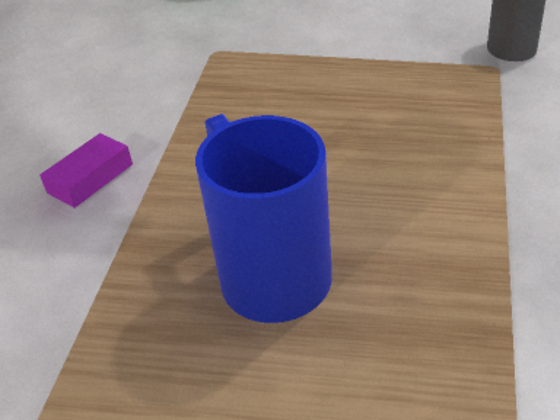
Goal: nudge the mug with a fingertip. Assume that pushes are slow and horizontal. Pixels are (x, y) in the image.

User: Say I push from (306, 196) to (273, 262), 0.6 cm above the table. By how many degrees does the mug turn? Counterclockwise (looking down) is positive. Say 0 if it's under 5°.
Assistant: 0
